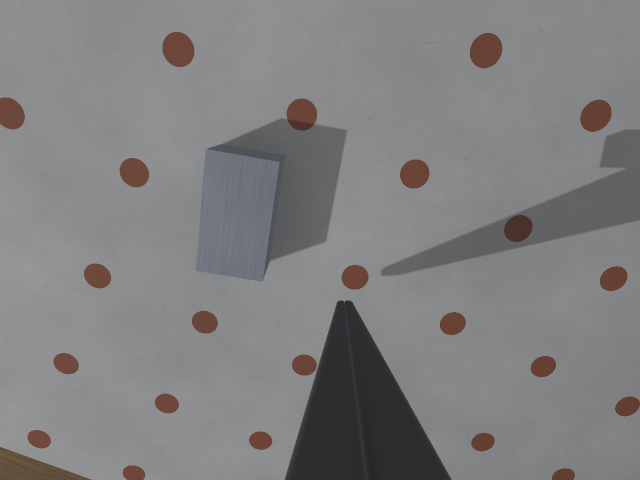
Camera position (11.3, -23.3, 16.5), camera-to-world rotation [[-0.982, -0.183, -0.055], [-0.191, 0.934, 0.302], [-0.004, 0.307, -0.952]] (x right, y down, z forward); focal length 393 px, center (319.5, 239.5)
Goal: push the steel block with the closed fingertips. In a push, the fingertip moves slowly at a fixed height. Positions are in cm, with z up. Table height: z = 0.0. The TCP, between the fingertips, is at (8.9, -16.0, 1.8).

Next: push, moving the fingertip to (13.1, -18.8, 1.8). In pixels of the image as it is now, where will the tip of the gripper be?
(254, 221)

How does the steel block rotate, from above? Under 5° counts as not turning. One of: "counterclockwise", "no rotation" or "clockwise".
no rotation

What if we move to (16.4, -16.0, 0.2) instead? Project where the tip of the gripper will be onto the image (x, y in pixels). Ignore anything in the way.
(179, 258)

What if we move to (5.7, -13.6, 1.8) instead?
(405, 365)
